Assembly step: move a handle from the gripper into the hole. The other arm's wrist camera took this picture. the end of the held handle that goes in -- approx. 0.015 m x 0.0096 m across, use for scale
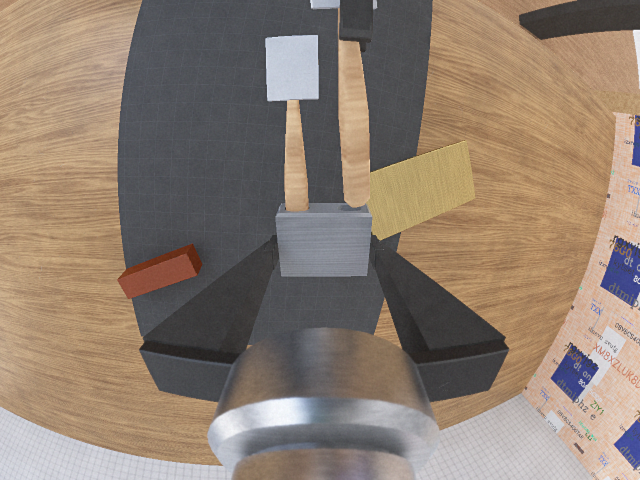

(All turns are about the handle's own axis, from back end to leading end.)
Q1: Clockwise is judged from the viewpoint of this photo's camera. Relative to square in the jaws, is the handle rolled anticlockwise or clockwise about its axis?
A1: Anticlockwise

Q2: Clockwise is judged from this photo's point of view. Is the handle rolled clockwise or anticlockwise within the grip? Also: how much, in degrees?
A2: 15.7 deg anticlockwise

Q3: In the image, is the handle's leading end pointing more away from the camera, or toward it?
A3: Away

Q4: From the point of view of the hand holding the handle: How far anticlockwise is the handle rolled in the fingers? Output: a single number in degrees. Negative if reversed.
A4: 15.7
